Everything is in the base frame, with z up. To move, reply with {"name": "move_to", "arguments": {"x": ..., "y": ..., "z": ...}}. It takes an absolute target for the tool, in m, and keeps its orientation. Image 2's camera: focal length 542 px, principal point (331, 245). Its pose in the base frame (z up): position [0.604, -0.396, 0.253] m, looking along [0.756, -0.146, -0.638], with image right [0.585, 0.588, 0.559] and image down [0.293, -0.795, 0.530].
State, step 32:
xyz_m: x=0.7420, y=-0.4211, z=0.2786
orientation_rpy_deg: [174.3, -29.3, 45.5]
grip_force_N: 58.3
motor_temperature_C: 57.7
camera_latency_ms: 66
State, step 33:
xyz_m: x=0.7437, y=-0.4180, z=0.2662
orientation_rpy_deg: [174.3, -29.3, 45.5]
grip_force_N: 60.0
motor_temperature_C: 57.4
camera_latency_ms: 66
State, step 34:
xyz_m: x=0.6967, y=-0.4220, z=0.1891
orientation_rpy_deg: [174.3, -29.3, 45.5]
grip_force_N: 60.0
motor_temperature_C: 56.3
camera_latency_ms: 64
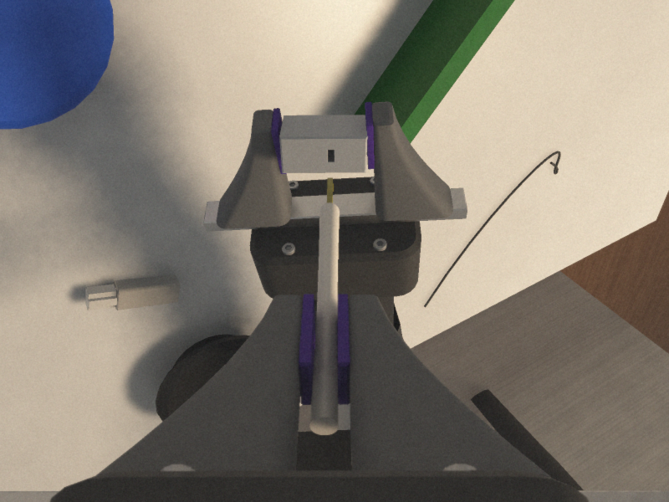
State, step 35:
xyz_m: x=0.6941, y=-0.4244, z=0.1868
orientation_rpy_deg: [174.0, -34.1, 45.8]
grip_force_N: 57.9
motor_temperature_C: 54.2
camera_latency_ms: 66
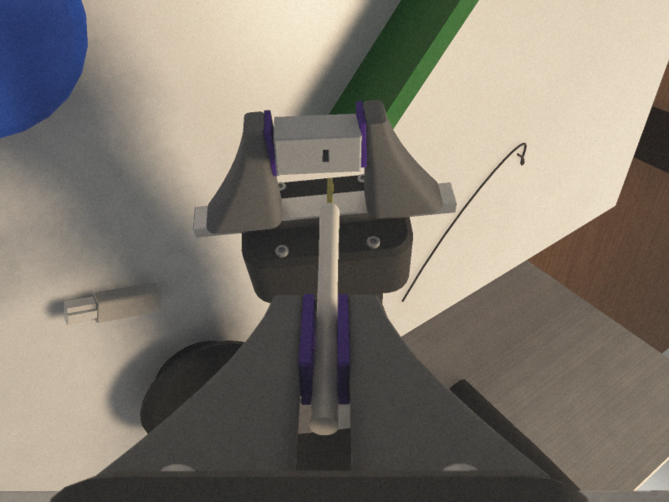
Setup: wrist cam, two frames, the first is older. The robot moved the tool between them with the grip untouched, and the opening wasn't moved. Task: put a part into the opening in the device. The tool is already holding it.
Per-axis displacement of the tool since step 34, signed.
x=-0.0026, y=-0.0024, z=-0.0023
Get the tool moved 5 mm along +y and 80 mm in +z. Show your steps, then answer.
Now at x=0.6941, y=-0.4244, z=0.1868
Move by x=0.0000, y=0.0050, z=0.0800
x: 0.6941 + 0.0000 = 0.6941
y: -0.4244 + 0.0050 = -0.4194
z: 0.1868 + 0.0800 = 0.2668
Final answer: {"name": "move_to", "arguments": {"x": 0.6941, "y": -0.4194, "z": 0.2668}}
